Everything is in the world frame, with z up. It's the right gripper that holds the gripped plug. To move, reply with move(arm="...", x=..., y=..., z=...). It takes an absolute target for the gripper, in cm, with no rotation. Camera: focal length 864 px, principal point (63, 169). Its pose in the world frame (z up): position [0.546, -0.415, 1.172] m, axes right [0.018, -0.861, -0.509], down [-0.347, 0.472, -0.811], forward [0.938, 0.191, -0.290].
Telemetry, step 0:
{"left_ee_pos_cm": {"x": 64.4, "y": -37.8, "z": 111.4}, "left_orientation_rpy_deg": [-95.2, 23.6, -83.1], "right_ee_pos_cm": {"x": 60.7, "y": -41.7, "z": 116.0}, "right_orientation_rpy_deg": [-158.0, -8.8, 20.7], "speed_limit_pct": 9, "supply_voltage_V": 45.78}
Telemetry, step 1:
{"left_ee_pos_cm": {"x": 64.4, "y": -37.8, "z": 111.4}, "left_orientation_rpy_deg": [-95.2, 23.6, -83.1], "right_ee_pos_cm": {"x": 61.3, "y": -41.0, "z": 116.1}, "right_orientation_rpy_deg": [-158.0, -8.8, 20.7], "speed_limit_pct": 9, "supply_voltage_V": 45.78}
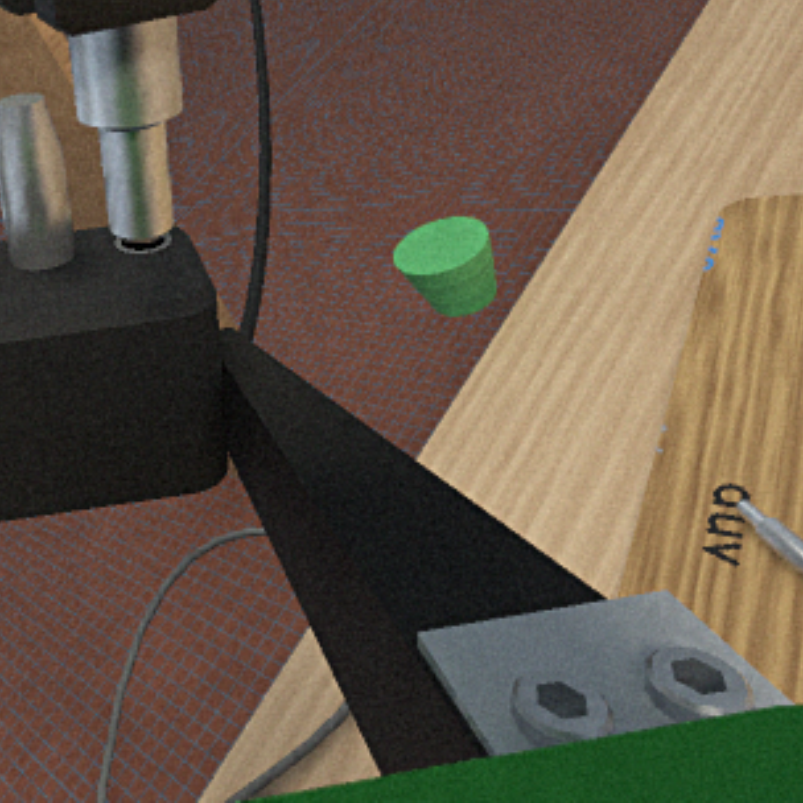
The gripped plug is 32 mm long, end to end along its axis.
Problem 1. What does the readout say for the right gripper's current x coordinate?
61.3

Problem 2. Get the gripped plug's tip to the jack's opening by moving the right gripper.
move(arm="right", x=64.7, y=-40.4, z=114.5)
